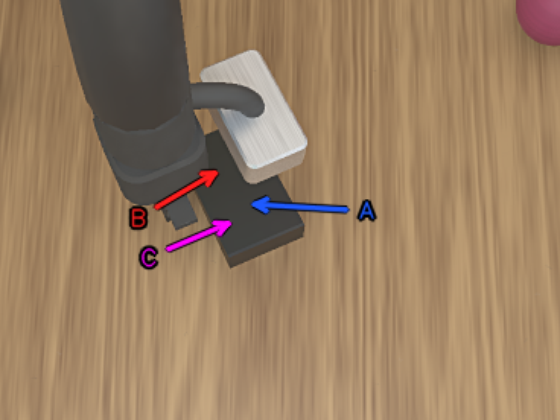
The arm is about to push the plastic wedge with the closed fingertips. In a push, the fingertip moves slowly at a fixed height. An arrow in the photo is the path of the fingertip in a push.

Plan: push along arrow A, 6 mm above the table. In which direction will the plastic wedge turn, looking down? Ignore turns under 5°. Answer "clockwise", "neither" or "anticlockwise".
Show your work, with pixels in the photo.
The push goes from [346, 209] to [254, 204].
In the photo, it goes mostly left.
The center of mass is at [245, 203].
The push's line passes through the center of mass.
Pushing left, through the center of mass, slides it with almost no turn.
Answer: neither
